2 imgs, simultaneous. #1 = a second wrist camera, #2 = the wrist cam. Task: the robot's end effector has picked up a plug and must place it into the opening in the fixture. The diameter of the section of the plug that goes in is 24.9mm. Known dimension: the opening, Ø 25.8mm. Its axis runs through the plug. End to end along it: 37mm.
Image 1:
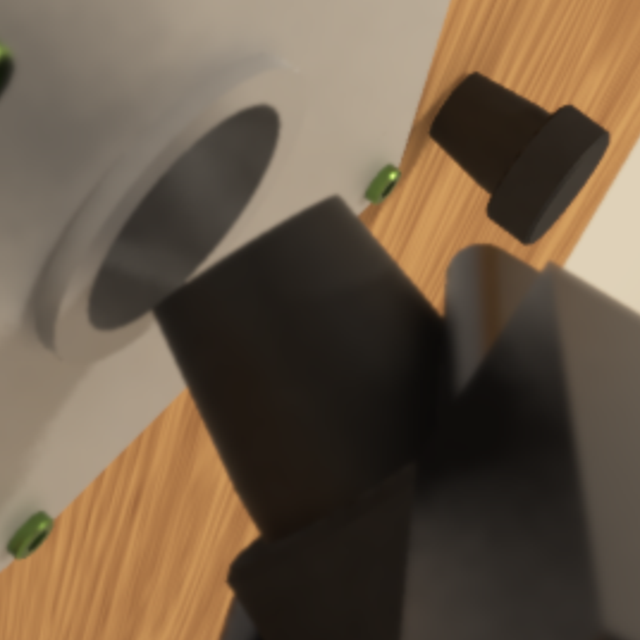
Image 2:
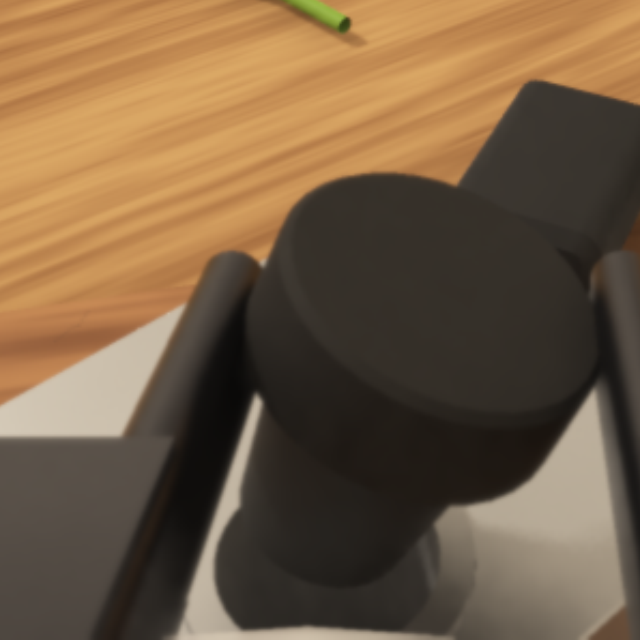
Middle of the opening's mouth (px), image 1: (187, 219)
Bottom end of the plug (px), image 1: (246, 252)
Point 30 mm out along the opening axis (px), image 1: (444, 422)
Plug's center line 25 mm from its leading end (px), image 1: (393, 482)
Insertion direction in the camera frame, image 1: [-0.78, -0.60, 0.15]
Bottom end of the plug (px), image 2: (325, 510)
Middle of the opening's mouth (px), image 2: (327, 556)
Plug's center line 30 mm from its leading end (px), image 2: (424, 328)
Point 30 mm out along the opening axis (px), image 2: (316, 376)
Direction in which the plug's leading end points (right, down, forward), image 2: [-0.40, 0.76, 0.51]
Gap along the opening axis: 5.8 mm
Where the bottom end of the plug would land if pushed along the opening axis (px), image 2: (327, 542)
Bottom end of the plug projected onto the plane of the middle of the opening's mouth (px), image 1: (198, 215)
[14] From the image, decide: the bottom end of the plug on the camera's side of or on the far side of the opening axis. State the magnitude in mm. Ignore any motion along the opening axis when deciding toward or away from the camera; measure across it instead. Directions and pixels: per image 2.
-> Far side, 1.9 mm
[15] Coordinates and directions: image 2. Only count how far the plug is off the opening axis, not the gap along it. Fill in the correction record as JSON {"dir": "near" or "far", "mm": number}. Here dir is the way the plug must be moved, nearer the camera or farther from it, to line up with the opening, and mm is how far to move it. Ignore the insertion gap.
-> {"dir": "near", "mm": 1.9}
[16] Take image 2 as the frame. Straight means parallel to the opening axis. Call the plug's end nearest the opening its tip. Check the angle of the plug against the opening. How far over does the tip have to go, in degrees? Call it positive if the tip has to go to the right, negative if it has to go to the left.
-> +22°
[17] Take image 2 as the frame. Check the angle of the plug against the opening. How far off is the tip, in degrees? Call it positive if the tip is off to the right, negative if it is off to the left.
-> -22°
